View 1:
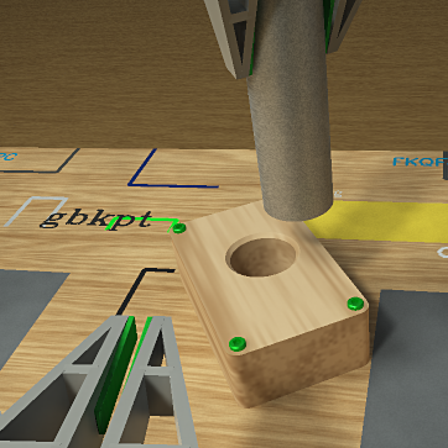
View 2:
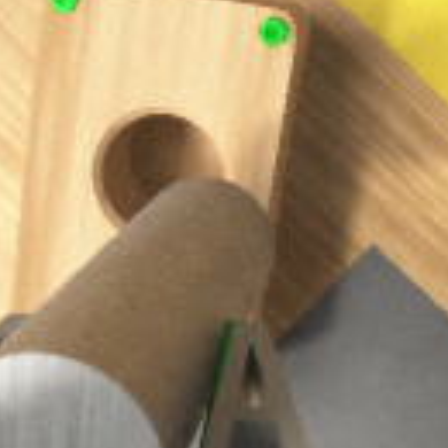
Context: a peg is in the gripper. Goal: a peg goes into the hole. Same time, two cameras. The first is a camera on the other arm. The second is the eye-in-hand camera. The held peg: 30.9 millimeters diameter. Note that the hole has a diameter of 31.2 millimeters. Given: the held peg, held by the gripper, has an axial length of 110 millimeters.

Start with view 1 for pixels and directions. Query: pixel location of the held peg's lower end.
[298, 202]
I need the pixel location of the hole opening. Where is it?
[262, 253]
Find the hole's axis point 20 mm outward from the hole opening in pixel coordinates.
[257, 217]
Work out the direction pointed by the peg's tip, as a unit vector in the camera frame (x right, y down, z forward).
[0.09, 0.76, 0.64]
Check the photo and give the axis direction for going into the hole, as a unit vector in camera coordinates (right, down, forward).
[0.09, 0.76, 0.64]
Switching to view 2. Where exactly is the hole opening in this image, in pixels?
[160, 177]
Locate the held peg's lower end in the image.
[206, 245]
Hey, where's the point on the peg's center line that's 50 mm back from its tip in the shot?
[154, 316]
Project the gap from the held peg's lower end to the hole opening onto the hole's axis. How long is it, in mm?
26.4 mm
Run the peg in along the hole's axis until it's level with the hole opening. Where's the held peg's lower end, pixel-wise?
[226, 217]
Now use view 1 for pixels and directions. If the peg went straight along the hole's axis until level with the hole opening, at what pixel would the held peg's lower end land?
[302, 250]
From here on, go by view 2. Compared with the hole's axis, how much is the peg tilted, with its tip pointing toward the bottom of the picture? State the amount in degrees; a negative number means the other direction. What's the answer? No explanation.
0
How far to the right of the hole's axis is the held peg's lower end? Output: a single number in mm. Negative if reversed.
16.1
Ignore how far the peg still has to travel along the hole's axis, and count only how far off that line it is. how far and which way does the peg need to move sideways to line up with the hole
16.1 mm left
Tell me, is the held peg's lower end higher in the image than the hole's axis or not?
no
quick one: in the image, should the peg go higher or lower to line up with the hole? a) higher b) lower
a
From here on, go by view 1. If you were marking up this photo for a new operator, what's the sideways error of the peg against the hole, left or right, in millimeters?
Right, 18.9 mm
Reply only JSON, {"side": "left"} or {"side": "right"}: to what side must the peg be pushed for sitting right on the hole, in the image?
{"side": "left"}
